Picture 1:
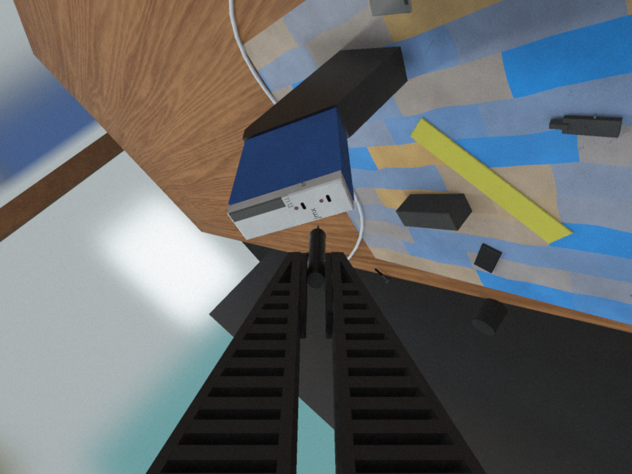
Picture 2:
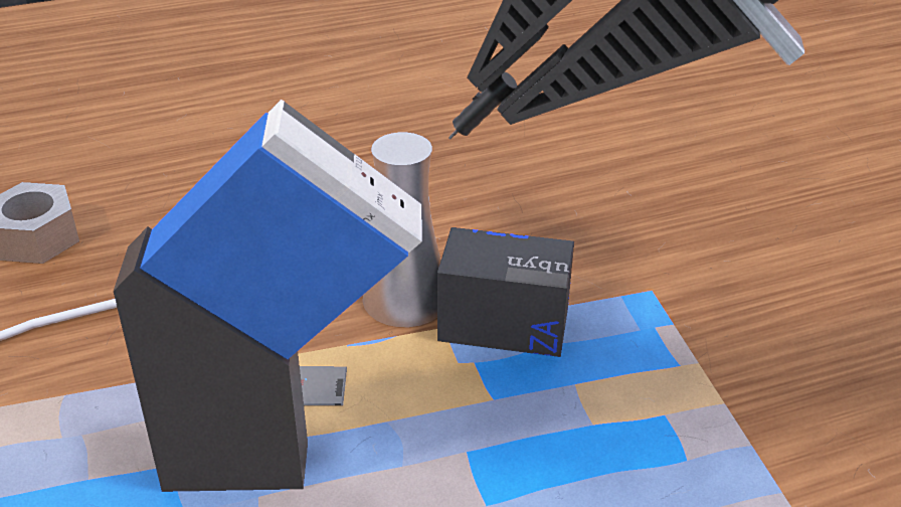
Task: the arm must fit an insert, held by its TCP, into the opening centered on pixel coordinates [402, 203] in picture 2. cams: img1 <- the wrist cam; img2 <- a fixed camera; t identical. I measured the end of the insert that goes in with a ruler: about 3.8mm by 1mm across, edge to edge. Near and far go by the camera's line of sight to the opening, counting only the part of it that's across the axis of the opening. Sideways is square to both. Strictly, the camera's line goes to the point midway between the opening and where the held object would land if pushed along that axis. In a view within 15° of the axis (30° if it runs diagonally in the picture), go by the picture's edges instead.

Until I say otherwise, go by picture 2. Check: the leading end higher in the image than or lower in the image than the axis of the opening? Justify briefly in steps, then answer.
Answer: Leading end at (450, 137), opening at (402, 203)
Gap along the axis ≈ 26.4 mm
Pushed straight in, it lands at (395, 187)
Its miss has a component of 16.7 px up in the image
Scale that way ≈ 3.03 px/mm
Offset = 16.7 / 3.03 = 5.5 mm
So: higher
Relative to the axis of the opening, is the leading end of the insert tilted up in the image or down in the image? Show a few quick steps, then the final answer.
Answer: Leading end at (450, 137)
20 mm back along its center line: (493, 95)
If it were straight, that would be at (494, 97)
The difference has a component of 2.2 px up in the image
At about 3.2 px/mm, that's 2.2 / 3.2 = 0.7 mm
Its rear end leans asin(0.7 / 20) = 2° that way, so its leading end points down in the image
So: down
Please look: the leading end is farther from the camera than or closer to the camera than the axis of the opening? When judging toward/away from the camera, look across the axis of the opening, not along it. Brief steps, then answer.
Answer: Picture 2: leading end at (450, 137), opening at (402, 203)
Picture 1: leading end at (318, 228), opening at (328, 198)
Let g be the gap along the axis, d the offset away from picture 2's camera, and s the offset downward in picture 2
s ≈ -5.5 mm
In picture 2 it looks 25.9 mm out along the axis: 0.9 g + 0.43 d = 25.9
In picture 1 it looks 12.3 mm out along the axis: 0.63 g - 0.77 d + 0.09 s = 12.3
Solving: g = 26.4 mm, d = 5.0 mm
So: farther
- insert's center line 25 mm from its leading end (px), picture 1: (315, 275)
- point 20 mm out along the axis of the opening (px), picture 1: (329, 227)
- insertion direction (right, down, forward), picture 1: [0.00, -0.71, 0.71]
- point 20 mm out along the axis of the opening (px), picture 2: (443, 166)
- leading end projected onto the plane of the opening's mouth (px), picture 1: (317, 189)
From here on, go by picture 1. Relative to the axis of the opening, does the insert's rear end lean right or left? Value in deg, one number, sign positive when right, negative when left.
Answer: -2
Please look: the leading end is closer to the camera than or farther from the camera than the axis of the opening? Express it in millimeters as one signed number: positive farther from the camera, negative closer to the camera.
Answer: -5.4
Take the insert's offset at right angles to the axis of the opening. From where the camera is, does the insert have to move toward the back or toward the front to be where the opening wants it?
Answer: back
